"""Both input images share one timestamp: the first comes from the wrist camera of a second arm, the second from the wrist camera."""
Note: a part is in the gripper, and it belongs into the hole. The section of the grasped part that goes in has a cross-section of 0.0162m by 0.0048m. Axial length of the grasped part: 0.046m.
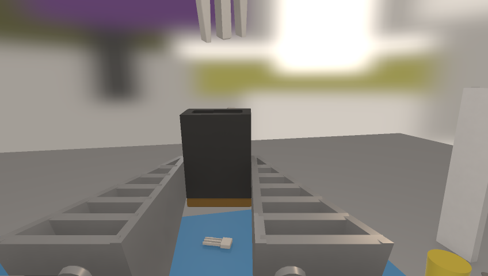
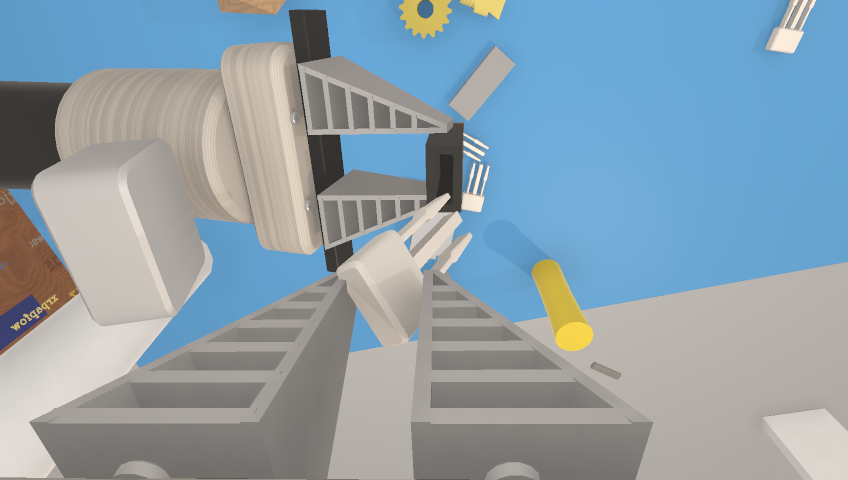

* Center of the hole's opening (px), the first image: (217, 111)
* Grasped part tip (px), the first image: (224, 38)
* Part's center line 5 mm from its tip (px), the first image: (223, 22)
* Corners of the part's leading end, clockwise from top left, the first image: (201, 39), (239, 33), (246, 36), (207, 43)
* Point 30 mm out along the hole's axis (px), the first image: (213, 16)
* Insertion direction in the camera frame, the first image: [0.01, 0.96, 0.28]
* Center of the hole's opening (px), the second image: (443, 180)
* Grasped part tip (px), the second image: (453, 217)
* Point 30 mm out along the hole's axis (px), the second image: (437, 217)
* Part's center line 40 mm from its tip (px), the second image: (384, 293)
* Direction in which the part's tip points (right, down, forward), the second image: [0.42, -0.44, 0.80]
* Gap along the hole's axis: 2.41 cm
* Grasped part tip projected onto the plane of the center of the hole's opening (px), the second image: (456, 188)
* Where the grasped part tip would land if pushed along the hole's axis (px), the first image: (226, 109)
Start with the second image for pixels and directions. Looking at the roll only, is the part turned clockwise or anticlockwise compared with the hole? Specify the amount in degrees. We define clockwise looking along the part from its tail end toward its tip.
Anticlockwise, 32°
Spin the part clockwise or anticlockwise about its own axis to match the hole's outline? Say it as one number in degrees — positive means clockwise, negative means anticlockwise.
32
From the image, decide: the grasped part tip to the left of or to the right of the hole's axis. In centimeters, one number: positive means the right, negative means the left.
0.44
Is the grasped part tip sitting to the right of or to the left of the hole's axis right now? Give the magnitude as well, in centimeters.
Right, 0.44 cm
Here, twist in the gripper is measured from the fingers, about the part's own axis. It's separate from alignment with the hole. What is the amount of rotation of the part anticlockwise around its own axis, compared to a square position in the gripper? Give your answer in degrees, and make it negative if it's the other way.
32
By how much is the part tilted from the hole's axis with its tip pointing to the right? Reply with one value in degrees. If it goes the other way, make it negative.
19
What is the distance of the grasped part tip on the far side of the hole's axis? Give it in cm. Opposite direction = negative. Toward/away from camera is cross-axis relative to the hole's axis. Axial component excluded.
0.22
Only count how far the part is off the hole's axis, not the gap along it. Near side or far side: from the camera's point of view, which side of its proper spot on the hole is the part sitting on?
Far side
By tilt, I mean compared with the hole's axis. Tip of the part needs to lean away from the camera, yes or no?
Yes
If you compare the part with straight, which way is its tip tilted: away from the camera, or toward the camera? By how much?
Toward the camera, 3 degrees
